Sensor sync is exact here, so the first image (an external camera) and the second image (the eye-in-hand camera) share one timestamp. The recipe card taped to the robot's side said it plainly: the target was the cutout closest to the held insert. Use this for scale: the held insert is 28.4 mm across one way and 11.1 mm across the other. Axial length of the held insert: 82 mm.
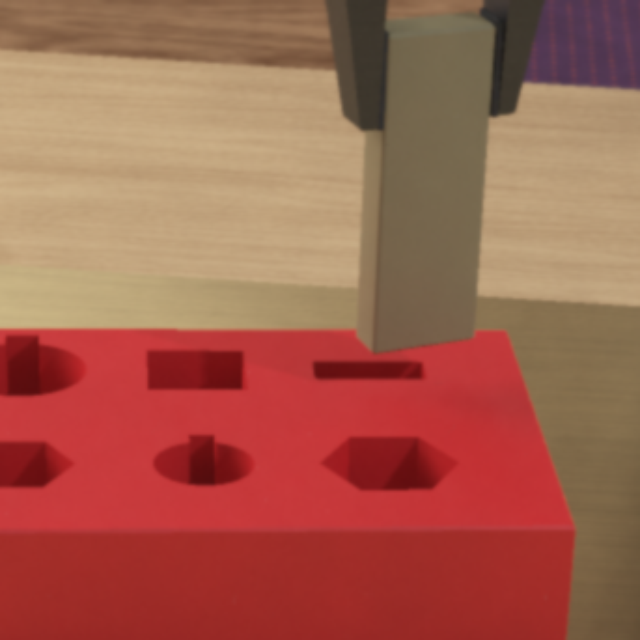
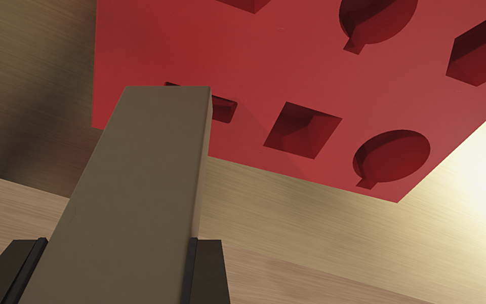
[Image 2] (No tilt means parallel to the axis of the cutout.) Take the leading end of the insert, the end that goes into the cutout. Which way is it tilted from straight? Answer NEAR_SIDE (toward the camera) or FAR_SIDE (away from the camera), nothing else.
FAR_SIDE

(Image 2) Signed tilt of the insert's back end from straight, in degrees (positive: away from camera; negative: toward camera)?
-2°

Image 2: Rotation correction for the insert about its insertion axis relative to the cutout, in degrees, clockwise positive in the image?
+19

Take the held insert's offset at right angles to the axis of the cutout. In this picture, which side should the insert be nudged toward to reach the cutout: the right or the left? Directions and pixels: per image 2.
It should be nudged toward the right.

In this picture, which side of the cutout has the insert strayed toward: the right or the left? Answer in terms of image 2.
It has strayed toward the left.

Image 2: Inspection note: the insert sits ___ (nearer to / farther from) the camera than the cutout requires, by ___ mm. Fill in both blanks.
Nearer to, 7.6 mm
